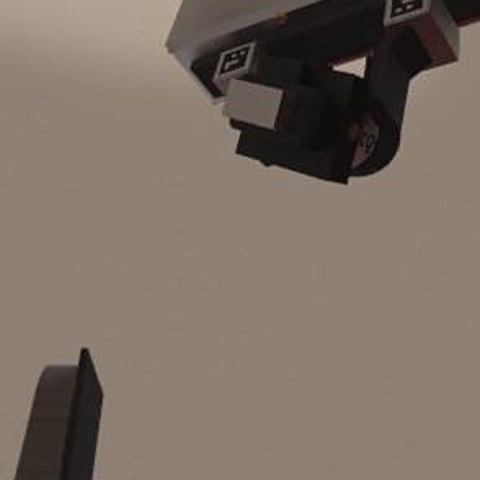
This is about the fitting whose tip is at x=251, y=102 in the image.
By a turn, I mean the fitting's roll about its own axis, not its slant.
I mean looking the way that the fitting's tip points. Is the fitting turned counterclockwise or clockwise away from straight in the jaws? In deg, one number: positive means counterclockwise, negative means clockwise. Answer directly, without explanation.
26
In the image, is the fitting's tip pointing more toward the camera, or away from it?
toward
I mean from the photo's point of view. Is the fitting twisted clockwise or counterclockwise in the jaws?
clockwise
